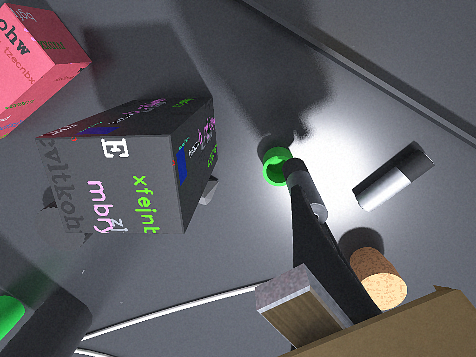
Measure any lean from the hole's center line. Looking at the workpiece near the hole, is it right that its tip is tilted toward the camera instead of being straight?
Yes
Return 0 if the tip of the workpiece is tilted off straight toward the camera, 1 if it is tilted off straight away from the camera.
0
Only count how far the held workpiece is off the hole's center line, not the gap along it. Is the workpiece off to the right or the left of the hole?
It's off to the right.
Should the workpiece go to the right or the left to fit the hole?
It should go to the left.
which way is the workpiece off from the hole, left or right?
right
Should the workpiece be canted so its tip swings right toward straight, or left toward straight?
Right
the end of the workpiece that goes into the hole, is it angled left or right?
left
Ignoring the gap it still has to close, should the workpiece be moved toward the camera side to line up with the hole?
No
